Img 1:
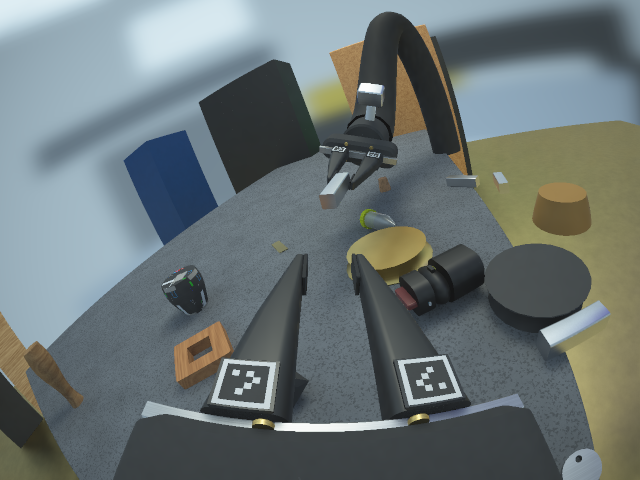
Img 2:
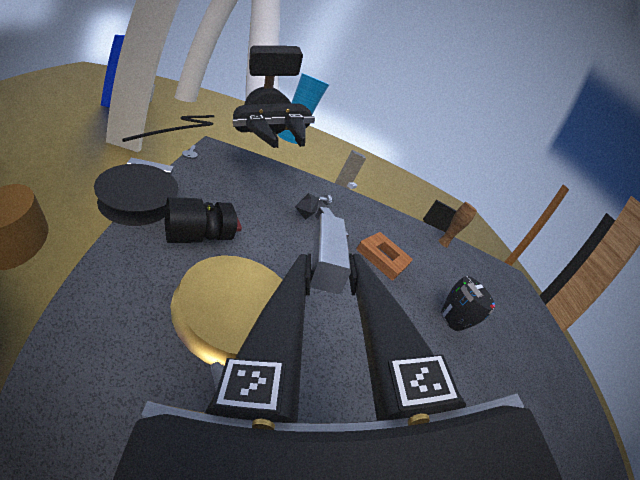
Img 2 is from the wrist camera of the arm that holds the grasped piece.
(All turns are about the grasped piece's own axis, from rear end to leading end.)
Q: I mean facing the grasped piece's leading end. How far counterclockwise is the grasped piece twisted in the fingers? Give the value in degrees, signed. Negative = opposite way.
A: 17
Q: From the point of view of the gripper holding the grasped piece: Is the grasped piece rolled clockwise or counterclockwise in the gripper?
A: Clockwise
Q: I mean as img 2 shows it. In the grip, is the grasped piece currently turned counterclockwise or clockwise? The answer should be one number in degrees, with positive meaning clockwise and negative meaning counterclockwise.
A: 17
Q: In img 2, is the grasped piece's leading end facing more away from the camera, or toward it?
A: Away
